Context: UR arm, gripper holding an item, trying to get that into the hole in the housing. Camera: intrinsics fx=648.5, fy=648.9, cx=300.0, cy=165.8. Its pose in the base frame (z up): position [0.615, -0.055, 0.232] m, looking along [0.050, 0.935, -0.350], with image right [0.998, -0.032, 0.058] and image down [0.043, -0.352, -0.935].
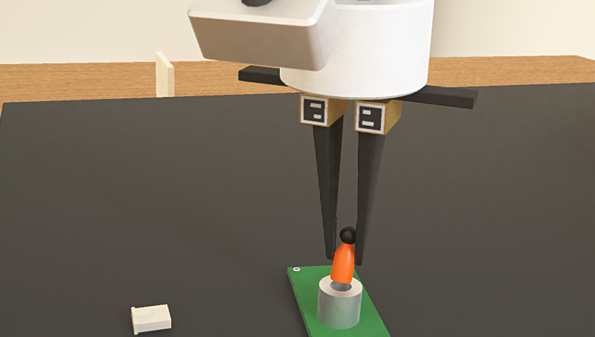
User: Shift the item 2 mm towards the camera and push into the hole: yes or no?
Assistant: No. That move goes the wrong way. Swing the item's top 6° left and 16° towards the camera, pivoting on its lower end. Shift the item 2 mm away from the camera. Then guide it straight in.
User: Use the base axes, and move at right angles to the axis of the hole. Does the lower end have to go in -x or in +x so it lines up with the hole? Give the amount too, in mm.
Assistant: +x, 1 mm
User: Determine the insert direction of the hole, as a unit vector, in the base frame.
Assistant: [0.00, 0.00, -1.00]
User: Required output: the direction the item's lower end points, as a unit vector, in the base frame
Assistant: [-0.13, -0.25, -0.96]
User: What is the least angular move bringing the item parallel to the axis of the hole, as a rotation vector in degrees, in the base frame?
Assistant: [15, -8, 0]
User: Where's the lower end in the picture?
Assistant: x=340, y=280
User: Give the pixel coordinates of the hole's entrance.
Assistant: x=340, y=285
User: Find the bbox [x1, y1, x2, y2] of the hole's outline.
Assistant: [330, 280, 351, 291]
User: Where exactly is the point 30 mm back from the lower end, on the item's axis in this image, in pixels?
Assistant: x=349, y=232
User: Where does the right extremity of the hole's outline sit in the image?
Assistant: x=351, y=286
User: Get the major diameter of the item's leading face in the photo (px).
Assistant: 20 px
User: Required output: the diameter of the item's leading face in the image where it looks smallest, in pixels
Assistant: 5 px
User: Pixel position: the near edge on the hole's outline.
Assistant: x=340, y=291
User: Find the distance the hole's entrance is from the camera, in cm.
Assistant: 40.3 cm
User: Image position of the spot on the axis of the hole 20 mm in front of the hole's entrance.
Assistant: x=343, y=256
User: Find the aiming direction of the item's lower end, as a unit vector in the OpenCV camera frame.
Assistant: [-0.18, 0.98, 0.09]
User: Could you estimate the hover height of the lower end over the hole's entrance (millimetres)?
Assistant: 5 mm
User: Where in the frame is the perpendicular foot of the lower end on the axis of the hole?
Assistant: x=341, y=279
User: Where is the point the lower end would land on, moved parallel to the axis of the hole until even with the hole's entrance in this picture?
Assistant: x=340, y=287
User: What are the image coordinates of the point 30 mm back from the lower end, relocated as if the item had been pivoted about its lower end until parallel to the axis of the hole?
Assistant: x=344, y=235
